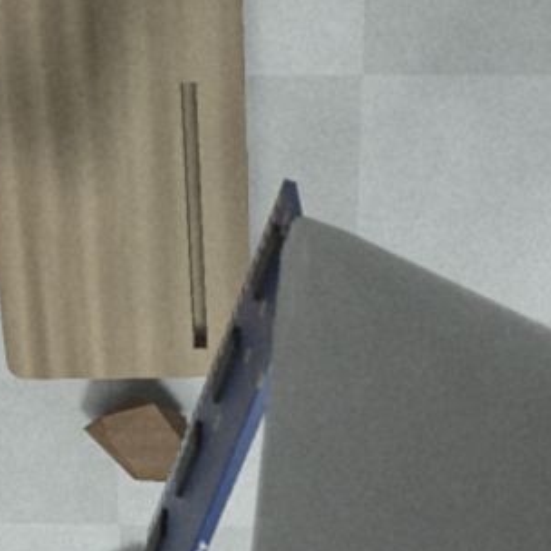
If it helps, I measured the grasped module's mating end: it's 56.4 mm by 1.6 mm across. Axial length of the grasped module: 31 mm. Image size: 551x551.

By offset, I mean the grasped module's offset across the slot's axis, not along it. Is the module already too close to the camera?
Yes
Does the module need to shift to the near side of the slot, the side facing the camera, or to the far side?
far
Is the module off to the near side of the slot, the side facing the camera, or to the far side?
near
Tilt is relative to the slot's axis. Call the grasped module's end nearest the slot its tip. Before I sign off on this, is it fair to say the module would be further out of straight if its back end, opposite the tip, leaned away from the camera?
Yes
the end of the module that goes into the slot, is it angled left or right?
left
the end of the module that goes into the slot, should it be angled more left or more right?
right
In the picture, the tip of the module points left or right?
left
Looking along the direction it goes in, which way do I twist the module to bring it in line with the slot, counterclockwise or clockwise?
Twist it 21° counterclockwise.
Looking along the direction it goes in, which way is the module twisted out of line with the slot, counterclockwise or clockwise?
It's twisted 21° clockwise out of line.
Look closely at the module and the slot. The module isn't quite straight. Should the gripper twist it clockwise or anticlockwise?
anticlockwise
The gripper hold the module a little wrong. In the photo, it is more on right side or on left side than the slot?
Right side
